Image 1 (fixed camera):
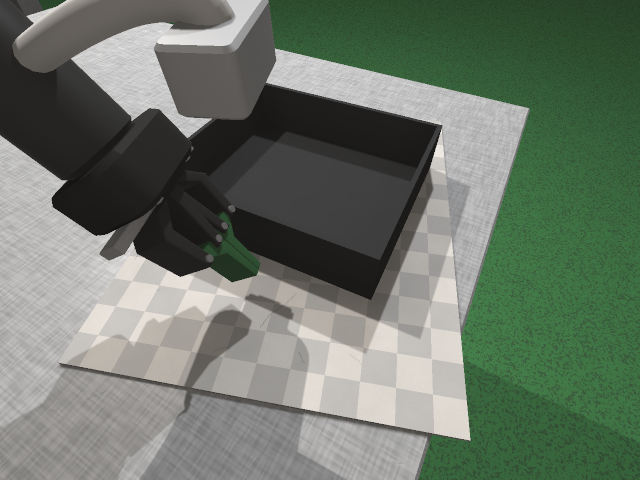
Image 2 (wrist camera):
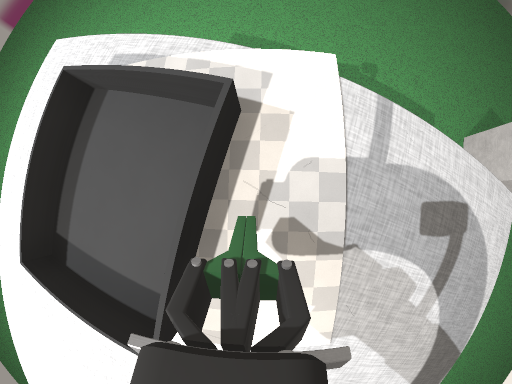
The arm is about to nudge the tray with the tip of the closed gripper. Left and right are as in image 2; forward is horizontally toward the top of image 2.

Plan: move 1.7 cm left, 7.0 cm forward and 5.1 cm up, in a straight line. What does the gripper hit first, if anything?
Nothing
